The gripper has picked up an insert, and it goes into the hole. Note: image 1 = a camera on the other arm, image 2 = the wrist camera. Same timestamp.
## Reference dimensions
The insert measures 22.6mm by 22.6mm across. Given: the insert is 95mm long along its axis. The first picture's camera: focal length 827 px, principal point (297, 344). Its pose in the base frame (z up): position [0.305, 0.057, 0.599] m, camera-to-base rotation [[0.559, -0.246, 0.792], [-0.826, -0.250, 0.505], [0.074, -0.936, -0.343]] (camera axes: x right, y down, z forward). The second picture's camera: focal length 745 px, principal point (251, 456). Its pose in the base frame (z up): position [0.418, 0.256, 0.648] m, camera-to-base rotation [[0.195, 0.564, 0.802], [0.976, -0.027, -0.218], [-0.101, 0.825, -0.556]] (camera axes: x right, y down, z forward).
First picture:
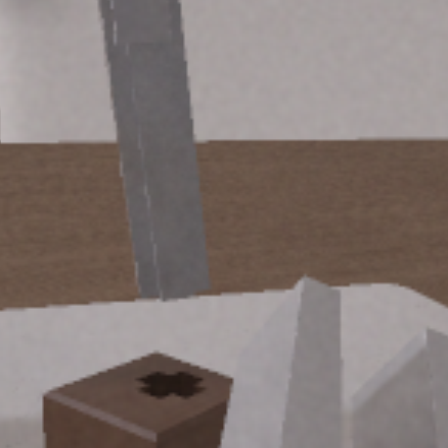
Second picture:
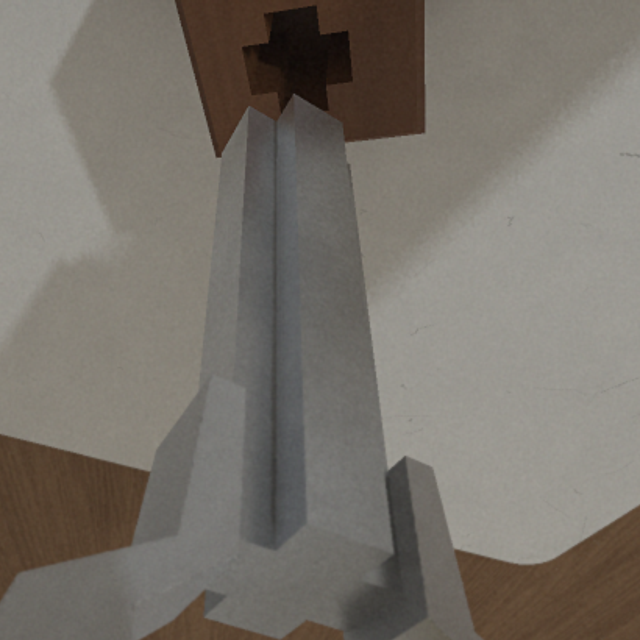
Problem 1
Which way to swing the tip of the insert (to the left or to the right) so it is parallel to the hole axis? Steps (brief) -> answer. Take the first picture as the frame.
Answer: Tip at (173, 289)
50 mm back along its center line: (154, 135)
If it were straight, that would be at (177, 134)
The difference has a component of 22.6 px to the left
At about 3.3 px/mm, that's 22.6 / 3.3 = 6.8 mm
Its back end leans asin(6.8 / 50) = 8° that way, so its tip points to the right
Final answer: left
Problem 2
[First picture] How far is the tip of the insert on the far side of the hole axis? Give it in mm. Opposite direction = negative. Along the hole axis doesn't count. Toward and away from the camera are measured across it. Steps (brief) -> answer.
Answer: The first picture: tip at (173, 289), hole at (171, 384)
The second picture: tip at (286, 158), hole at (297, 64)
Let g be the gap along the axis, d the offset away from the first picture's camera, and s the offset to the right in the first picture
s ≈ 0.1 mm
In the first picture it looks 31.4 mm out along the axis: 0.92 g + 0.39 d = 31.4
In the second picture it looks 0.0 mm across the axis (right is positive): 0.84 d - 0.54 s = 0.0
Solving: g = 34.1 mm, d = 0.1 mm
Final answer: +0.1
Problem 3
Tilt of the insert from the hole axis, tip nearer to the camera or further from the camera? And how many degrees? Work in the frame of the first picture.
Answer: 0 deg
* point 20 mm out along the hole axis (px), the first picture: (172, 330)
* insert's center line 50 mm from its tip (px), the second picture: (288, 326)
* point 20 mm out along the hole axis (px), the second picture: (291, 116)
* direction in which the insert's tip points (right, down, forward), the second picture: [0.02, -0.76, 0.65]
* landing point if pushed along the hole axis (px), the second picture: (297, 64)
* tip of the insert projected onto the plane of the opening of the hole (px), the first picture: (171, 384)
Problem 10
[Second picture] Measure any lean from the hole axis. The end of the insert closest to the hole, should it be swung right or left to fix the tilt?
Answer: It should be swung right.
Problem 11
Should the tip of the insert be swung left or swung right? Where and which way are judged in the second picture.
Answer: It should be swung right.
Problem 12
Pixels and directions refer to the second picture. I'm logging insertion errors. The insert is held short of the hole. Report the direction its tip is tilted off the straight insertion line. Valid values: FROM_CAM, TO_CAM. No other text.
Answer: FROM_CAM
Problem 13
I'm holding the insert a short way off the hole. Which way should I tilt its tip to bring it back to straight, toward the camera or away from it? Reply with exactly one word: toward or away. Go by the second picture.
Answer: toward
